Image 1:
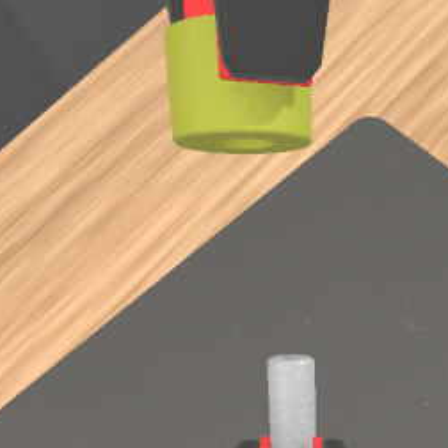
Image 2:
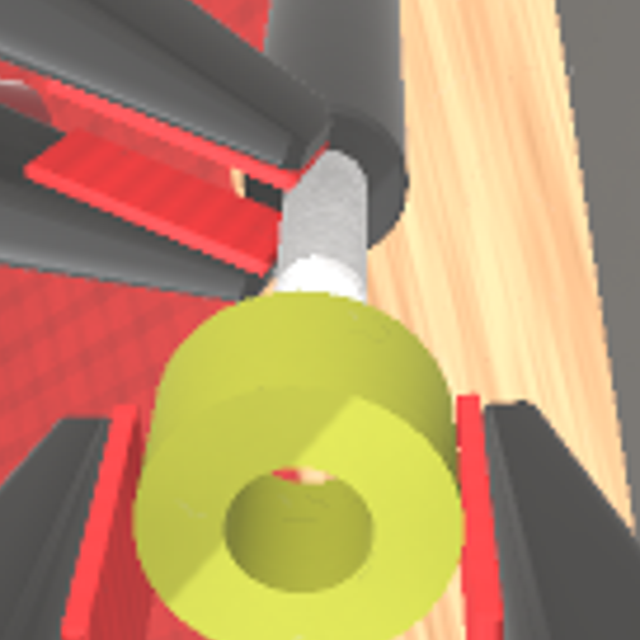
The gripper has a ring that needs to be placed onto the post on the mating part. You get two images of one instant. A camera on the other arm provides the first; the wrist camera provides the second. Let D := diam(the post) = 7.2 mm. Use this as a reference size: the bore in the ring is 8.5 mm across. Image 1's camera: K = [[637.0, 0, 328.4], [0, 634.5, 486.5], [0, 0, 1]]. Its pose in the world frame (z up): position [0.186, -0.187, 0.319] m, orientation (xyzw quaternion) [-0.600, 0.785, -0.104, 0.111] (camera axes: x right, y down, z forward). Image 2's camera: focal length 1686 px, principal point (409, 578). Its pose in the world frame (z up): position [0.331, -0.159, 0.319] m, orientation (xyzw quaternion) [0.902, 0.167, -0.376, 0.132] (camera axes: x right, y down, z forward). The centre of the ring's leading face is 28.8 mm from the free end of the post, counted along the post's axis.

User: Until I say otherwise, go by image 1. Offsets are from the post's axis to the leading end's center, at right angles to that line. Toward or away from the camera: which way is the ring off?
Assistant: Toward the camera
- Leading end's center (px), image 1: (243, 144)
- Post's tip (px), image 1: (290, 357)
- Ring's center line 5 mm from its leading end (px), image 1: (241, 101)
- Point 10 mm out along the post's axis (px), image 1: (288, 289)
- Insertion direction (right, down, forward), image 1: [0.01, 0.94, 0.35]
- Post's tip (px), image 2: (319, 302)
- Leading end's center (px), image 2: (305, 425)
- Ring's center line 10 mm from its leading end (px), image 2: (300, 513)
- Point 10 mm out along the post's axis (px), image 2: (316, 363)
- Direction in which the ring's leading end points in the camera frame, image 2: [-0.02, -0.58, 0.82]
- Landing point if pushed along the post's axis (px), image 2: (316, 234)
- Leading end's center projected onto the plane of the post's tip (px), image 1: (254, 359)

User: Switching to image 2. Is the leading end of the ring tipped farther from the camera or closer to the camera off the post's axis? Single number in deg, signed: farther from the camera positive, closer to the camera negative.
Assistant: 0.0
